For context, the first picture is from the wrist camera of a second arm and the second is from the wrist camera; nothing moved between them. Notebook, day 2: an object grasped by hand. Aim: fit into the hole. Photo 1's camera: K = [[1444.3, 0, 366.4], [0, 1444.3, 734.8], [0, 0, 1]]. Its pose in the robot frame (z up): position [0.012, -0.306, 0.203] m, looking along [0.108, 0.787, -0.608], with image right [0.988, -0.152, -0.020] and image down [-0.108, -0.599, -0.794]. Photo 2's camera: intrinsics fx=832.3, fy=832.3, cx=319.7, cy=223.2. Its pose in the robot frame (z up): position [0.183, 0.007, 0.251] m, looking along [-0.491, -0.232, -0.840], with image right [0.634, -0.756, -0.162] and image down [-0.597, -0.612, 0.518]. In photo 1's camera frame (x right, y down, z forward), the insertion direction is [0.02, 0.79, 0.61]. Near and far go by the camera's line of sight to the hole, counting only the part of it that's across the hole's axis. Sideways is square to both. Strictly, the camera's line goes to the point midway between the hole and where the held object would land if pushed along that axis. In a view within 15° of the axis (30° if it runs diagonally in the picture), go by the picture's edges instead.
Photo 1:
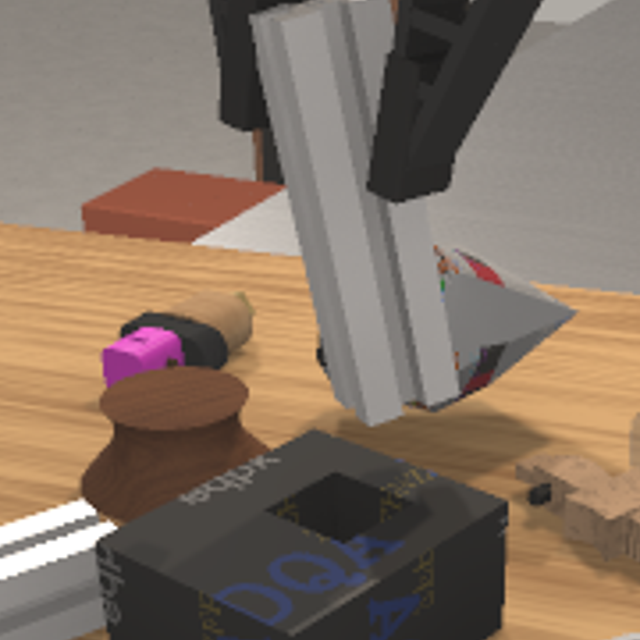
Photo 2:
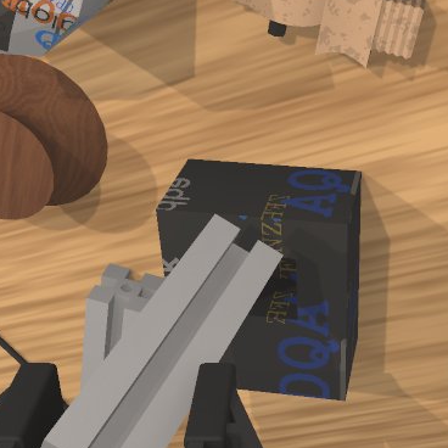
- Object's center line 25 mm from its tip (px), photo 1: (371, 277)
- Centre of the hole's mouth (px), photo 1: (339, 506)
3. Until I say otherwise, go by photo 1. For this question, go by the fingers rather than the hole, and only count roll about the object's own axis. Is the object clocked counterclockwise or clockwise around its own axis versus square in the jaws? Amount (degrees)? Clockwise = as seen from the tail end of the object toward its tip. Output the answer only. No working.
Clockwise, 25°
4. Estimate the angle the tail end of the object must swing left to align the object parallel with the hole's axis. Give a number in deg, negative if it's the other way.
-11
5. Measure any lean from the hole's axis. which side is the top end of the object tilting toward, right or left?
left
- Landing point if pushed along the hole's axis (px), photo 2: (250, 226)
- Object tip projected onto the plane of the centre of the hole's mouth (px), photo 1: (396, 468)
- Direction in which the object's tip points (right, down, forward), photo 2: [0.33, -0.57, 0.76]
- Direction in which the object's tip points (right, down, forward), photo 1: [0.20, 0.81, 0.56]
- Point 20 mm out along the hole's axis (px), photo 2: (242, 330)
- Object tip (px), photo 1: (396, 397)
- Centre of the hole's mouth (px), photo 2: (259, 286)
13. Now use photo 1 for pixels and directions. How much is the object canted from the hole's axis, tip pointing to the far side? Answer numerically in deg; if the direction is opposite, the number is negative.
-3
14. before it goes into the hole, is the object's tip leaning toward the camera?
yes
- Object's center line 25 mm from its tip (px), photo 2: (193, 322)
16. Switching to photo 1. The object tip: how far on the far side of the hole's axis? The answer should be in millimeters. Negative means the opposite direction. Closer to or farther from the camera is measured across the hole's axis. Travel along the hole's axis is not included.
16
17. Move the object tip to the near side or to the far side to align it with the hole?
Near side
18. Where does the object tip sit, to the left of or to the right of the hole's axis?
Right
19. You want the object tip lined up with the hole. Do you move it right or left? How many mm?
Left, 12 mm
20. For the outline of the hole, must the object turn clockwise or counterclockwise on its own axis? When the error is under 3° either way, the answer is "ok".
Counterclockwise
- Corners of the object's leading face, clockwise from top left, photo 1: (334, 399), (421, 369), (460, 395), (369, 427)
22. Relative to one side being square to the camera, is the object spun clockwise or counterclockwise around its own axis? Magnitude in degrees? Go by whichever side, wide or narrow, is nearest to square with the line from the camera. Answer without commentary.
Counterclockwise, 18°
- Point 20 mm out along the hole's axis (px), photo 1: (336, 414)
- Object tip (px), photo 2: (235, 258)
